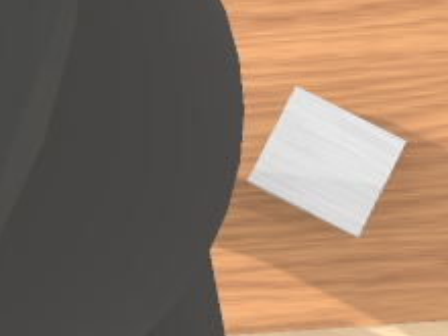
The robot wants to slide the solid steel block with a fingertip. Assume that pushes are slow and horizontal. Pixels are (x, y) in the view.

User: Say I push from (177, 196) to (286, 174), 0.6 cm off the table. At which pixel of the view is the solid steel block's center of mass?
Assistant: (328, 164)

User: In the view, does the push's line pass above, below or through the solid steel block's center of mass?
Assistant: Through it

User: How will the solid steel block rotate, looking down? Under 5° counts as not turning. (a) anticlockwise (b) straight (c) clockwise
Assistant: b
